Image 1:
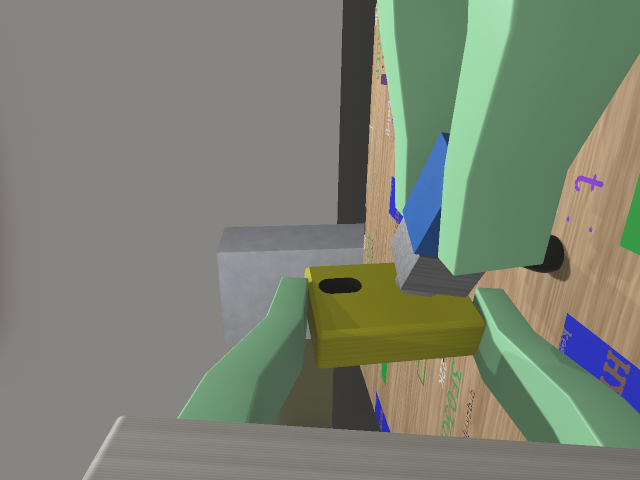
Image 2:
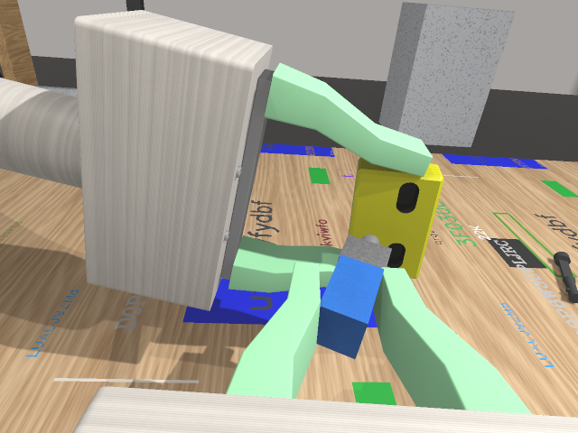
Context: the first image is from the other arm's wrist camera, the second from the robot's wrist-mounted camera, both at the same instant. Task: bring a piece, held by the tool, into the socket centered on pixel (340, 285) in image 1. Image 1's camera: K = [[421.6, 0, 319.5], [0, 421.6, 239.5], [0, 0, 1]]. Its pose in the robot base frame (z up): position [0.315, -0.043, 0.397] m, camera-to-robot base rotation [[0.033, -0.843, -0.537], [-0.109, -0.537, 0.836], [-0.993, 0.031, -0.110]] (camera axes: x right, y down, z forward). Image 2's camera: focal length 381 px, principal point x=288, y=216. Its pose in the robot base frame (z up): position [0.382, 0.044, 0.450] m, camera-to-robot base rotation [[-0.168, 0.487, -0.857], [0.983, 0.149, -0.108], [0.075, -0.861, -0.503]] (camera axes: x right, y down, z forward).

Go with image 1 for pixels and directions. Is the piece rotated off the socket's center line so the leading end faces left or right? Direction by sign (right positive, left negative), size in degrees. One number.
-13
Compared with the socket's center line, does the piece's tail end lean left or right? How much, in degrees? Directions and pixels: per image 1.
13° right
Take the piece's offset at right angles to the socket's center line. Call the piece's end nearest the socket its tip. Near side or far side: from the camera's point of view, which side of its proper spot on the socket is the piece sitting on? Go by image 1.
Near side
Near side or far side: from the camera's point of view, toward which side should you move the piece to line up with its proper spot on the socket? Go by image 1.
Far side
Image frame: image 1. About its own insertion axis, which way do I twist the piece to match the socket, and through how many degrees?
Counterclockwise, through 5 degrees.
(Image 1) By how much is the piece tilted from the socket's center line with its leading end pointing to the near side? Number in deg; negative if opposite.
-9
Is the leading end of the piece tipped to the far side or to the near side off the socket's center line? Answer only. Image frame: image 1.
Far side
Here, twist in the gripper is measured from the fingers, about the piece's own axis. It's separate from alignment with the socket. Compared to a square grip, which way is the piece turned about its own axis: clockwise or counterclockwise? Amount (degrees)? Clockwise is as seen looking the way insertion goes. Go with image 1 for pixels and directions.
2° clockwise
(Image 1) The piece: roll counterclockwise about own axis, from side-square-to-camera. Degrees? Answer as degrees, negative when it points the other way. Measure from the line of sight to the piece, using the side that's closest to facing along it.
34
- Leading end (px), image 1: x=416, y=286
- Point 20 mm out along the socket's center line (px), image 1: x=344, y=239
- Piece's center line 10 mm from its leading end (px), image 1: x=428, y=266
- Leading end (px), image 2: x=369, y=246
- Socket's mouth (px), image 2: x=407, y=198
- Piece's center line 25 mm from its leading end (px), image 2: x=355, y=283
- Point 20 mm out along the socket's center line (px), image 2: x=412, y=220
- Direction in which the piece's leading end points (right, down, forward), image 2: [0.38, -0.59, 0.71]
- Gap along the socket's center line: 10 mm
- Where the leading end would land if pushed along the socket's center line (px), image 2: x=369, y=235
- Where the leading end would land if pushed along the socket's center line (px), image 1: x=411, y=307
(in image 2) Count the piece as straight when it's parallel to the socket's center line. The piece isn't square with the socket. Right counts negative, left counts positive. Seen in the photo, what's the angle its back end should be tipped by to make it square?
-14°
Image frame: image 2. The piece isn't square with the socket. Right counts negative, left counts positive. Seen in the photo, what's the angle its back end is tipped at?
14°
